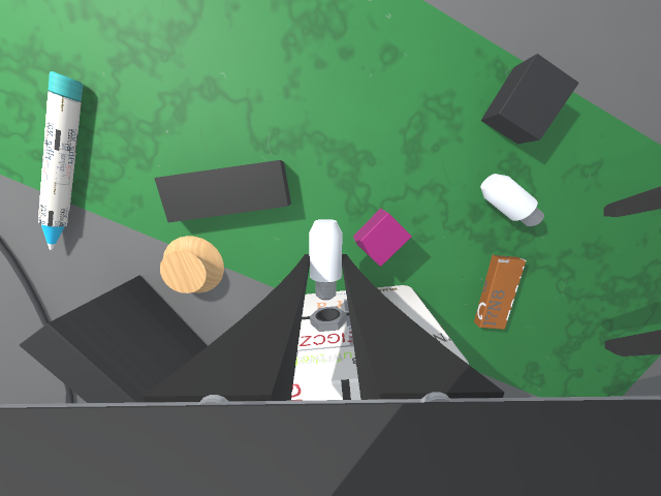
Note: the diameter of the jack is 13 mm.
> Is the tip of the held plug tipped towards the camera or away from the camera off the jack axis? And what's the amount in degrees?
1° away
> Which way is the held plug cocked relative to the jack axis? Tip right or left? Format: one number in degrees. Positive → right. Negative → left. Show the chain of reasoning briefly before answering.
Tip at (325, 296)
30 mm back along its center line: (325, 250)
If it were straight, that would be at (320, 250)
The difference has a component of 5.0 px right
At about 1.69 px/mm, that's 5.0 / 1.69 = 3.0 mm
Its tail end leans asin(3.0 / 30) = 6° that way, so its tip points left
Answer: -6
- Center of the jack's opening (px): (327, 314)
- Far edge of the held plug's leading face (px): (325, 293)
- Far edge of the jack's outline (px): (327, 309)
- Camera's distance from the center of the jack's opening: 16.9 cm
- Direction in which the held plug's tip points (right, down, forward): [0.00, 0.96, 0.28]
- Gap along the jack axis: 12.4 mm
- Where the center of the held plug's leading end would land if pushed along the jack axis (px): (327, 314)
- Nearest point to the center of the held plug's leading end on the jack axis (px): (325, 296)
